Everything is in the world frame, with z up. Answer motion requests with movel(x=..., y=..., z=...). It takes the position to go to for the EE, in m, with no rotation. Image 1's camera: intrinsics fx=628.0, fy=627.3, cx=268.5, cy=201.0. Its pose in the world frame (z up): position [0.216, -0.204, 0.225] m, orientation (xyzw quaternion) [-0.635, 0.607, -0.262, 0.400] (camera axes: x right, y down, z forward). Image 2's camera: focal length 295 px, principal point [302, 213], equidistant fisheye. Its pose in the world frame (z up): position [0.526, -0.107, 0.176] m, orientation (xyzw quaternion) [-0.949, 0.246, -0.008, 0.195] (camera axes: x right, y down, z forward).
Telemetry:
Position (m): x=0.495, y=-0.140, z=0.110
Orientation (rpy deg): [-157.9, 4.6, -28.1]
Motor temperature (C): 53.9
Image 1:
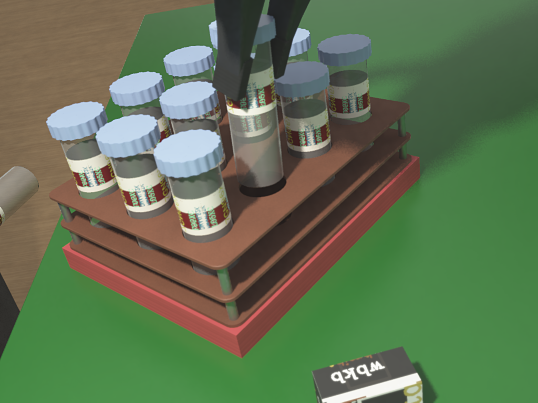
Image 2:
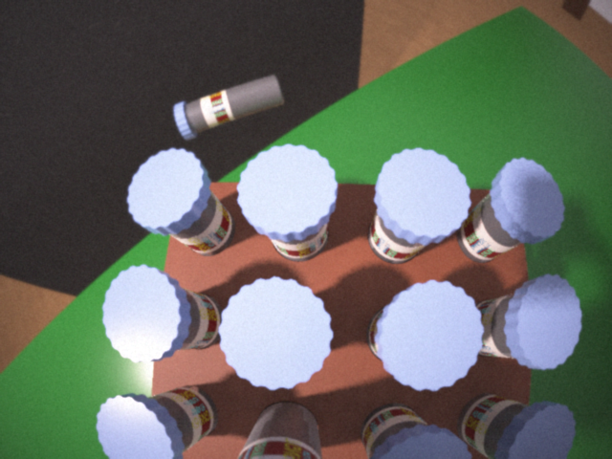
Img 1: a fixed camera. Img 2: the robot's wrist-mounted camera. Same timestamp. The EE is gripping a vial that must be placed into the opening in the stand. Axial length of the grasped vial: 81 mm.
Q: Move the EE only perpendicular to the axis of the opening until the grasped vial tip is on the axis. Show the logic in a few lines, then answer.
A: Now at x=0.495, y=-0.140, z=0.110
Move by x=-0.001, y=-0.001, z=0.000
x: 0.495 - 0.001 = 0.494
y: -0.140 - 0.001 = -0.141
z: 0.110 + 0.000 = 0.110
So: movel(x=0.494, y=-0.141, z=0.110)
